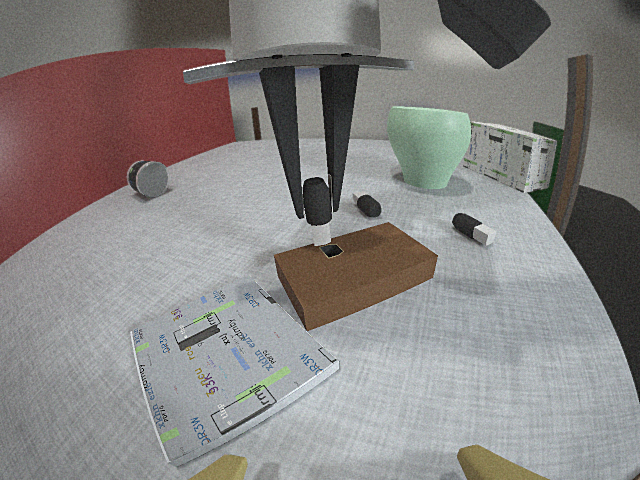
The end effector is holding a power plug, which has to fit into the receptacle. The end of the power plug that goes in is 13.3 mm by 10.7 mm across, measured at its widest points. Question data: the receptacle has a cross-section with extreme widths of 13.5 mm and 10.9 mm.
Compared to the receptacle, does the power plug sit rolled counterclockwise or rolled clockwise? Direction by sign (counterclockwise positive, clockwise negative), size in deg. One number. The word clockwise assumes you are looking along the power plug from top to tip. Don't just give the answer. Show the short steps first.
Across its tip, its midline runs from (314, 240) to (330, 238)
Matched to the receptacle, that would run from (314, 242) to (329, 236)
So it's rolled about 20° clockwise
So: -20
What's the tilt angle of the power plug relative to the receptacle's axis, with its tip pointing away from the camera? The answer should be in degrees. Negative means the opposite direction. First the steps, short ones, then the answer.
If it were straight, the power plug would be seen about 59° from end-on
It's seen about 56° from end-on
Its top leans 59 - 56 = 3° closer to the camera, so its tip points farther from the camera
So: 3
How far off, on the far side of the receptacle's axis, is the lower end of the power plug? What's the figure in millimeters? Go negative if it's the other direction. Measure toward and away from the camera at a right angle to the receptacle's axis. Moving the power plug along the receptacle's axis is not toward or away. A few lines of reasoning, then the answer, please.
Tip at (322, 239), receptacle at (331, 250)
Gap along the axis ≈ 4.7 mm
Pushed straight in, it lands at (322, 245)
Its miss has a component of 5.2 px farther from the camera
Scale that way ≈ 0.83 px/mm
Offset = 5.2 / 0.83 = 6.3 mm
So: 6.3
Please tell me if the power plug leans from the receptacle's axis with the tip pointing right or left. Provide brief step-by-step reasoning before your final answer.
Tip at (322, 239)
30 mm back along its center line: (316, 197)
If it were straight, that would be at (319, 195)
The difference has a component of 3.2 px left
At about 1.69 px/mm, that's 3.2 / 1.69 = 1.9 mm
Its top leans asin(1.9 / 30) = 4° that way, so its tip points right
So: Right
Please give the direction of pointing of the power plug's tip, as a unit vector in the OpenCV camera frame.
[0.12, 0.81, 0.57]
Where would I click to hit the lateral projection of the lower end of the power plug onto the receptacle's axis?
(331, 243)
